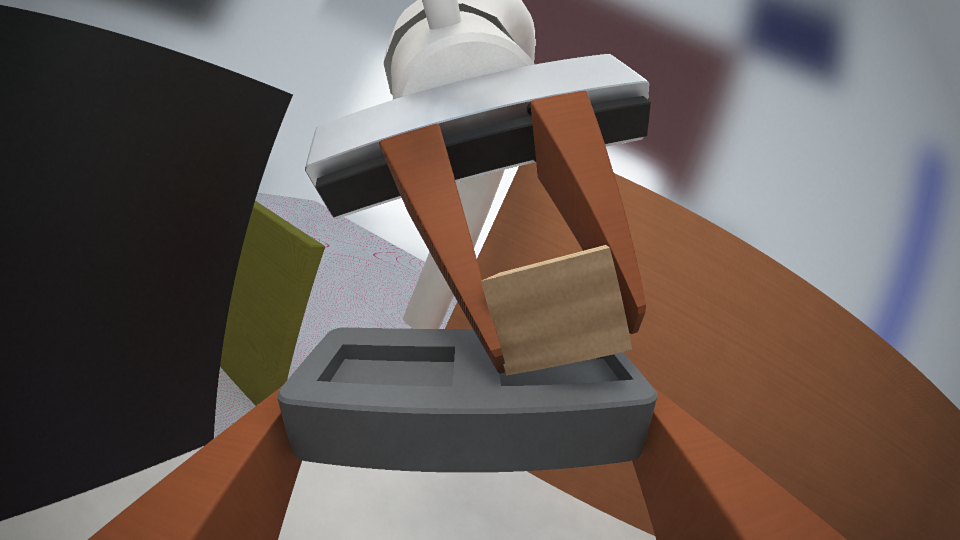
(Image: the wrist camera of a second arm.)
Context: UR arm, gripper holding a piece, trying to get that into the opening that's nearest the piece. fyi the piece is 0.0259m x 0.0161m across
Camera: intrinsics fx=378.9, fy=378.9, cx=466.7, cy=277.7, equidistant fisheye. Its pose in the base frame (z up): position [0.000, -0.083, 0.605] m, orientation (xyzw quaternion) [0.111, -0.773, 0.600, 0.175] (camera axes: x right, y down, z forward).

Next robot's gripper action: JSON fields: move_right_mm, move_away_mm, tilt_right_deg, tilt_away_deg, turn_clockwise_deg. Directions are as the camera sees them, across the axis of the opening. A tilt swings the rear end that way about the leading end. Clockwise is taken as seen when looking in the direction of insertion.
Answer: {"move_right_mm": -2.0, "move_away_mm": 4.6, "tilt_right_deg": 18, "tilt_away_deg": -8, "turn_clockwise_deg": -17}

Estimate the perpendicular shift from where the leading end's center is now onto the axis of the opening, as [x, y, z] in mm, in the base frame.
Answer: [0.4, -5.0, -0.2]

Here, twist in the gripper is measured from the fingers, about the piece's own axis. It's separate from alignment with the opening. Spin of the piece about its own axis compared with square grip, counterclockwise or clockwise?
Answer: clockwise

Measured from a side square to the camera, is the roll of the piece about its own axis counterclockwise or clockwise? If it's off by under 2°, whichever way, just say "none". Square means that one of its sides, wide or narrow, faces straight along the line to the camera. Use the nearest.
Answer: clockwise

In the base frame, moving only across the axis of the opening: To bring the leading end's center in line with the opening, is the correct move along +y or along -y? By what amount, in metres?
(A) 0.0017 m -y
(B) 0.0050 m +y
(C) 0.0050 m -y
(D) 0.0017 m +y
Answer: C

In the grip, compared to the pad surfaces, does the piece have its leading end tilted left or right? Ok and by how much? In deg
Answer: 0°

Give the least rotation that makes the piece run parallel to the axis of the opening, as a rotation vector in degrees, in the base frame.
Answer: [-12, -15, 5]

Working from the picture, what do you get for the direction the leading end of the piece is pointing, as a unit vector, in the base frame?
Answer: [-0.61, 0.23, -0.76]
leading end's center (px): (570, 351)
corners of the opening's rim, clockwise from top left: (494, 346), (605, 343), (634, 379), (501, 386)
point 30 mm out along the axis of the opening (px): (570, 233)
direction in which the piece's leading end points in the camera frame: [0.26, 0.96, 0.03]
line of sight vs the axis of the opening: 63°
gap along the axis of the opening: 0.0052 m
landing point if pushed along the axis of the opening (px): (568, 372)
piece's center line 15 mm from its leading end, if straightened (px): (576, 285)
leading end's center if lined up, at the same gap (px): (562, 342)
